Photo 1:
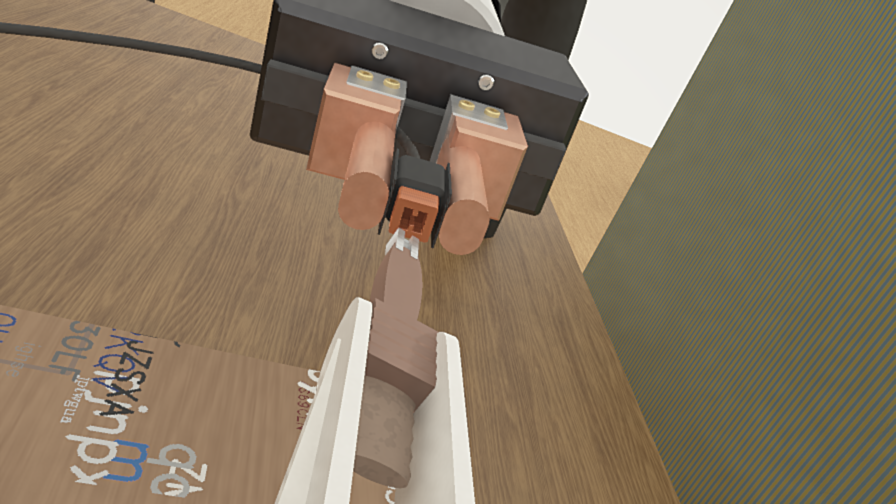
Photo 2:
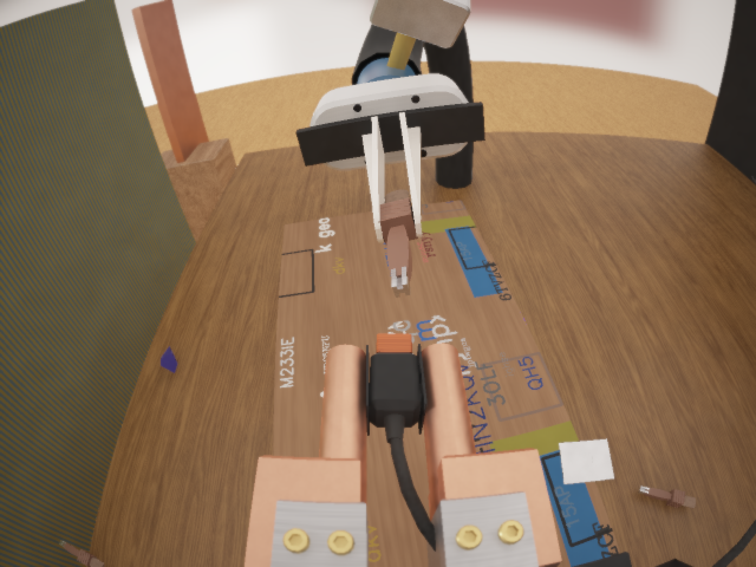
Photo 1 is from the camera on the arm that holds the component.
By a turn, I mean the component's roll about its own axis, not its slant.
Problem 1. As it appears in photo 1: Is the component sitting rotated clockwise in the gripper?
yes

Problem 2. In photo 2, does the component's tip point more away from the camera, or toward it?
toward

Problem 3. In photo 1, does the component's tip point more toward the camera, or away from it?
away
